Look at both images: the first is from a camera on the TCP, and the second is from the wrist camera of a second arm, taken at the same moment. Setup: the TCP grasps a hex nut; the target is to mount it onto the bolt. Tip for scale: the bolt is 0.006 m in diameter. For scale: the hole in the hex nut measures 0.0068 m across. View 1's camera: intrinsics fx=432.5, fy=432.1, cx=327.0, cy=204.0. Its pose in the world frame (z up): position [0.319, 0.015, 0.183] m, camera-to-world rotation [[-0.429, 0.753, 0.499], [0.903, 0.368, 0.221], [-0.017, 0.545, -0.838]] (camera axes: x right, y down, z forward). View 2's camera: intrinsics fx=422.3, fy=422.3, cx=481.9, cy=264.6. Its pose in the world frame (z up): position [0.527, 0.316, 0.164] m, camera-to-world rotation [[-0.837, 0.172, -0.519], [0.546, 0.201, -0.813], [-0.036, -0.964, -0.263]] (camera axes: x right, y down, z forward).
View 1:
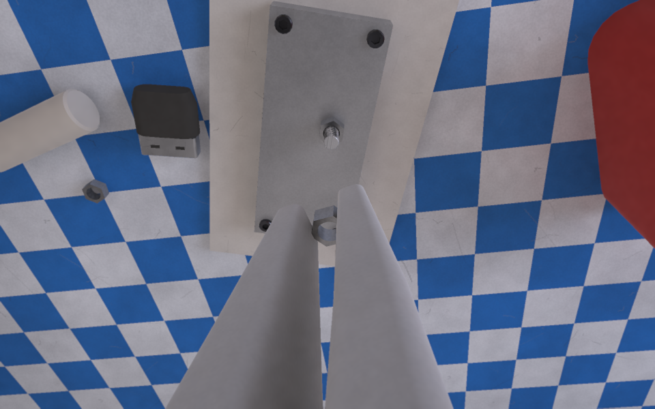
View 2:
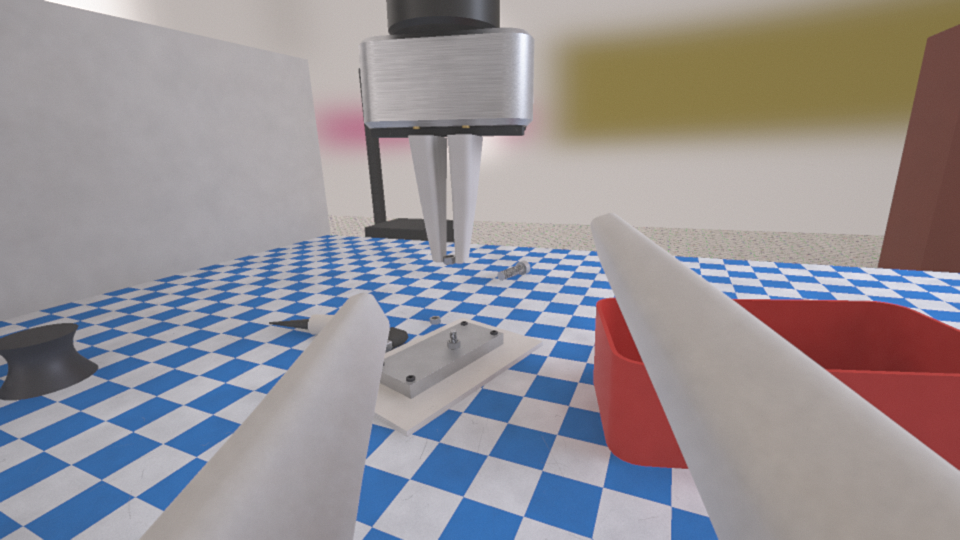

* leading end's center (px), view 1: [330, 220]
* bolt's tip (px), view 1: [331, 142]
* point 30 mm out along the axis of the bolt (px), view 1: [330, 181]
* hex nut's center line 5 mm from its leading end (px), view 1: [329, 231]
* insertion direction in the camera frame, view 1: [0.02, -0.55, 0.84]
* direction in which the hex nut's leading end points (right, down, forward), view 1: [0.05, -0.59, 0.81]
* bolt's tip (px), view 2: [452, 330]
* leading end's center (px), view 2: [450, 262]
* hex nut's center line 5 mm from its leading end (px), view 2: [449, 256]
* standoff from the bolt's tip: 54 mm
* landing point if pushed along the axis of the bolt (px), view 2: [454, 329]
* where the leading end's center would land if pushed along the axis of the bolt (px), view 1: [332, 139]
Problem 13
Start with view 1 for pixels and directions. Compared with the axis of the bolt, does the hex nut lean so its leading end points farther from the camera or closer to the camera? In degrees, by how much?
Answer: closer, 3°
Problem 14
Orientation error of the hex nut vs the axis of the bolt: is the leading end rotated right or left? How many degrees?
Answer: right, 2°
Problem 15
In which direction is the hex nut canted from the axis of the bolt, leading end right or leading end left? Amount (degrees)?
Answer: right, 2°
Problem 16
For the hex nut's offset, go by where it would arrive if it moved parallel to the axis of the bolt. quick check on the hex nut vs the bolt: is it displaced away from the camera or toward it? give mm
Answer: toward the camera, 1 mm
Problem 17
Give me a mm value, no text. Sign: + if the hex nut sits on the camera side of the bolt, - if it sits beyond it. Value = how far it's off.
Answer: 1
